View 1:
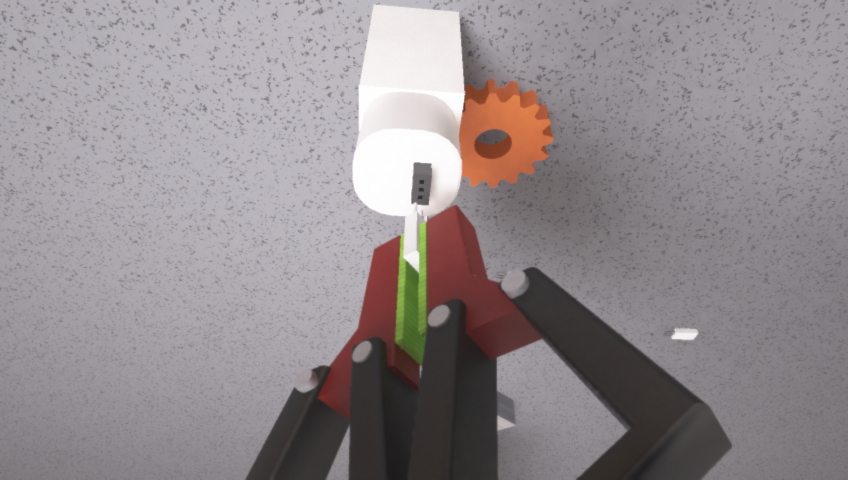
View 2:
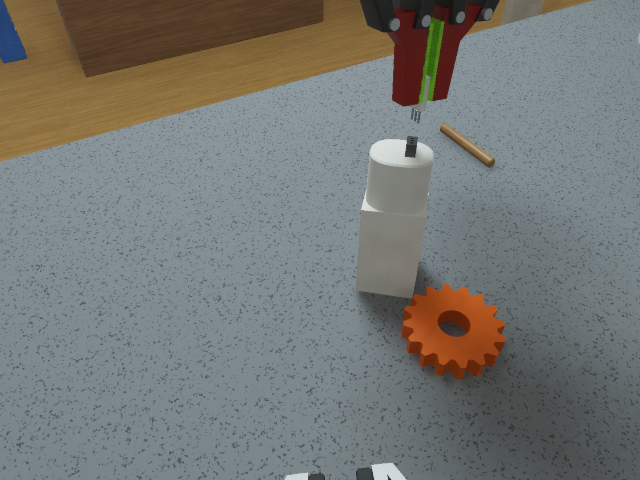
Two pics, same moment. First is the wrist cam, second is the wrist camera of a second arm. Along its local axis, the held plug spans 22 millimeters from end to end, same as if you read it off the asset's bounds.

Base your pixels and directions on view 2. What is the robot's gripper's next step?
Twist the held plug 39 degrees clockwise, as seen from its back end. Then push it straight in.
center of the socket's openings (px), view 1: (421, 190)
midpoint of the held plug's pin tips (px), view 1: (421, 210)
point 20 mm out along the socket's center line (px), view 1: (420, 234)
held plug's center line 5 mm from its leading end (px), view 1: (420, 221)
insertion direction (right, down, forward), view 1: [0.00, -0.62, 0.78]
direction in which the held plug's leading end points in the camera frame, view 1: [0.00, -0.62, 0.78]
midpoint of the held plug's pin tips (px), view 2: (414, 121)
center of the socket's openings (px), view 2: (412, 140)
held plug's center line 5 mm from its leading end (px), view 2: (416, 111)
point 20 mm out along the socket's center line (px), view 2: (417, 100)
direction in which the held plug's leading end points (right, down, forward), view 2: [-0.03, 0.81, 0.58]
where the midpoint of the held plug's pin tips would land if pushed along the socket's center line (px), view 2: (412, 140)
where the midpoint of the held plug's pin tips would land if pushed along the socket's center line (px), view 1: (421, 190)
